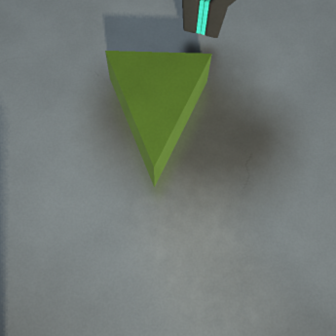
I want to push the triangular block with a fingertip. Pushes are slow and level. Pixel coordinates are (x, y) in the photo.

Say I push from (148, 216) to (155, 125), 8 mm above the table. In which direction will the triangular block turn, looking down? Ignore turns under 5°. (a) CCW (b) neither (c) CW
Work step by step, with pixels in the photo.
In the photo, it goes mostly up.
The center of mass is at (157, 100).
The push's line passes through the center of mass.
Pushing up, through the center of mass, slides it with almost no turn.
Answer: b
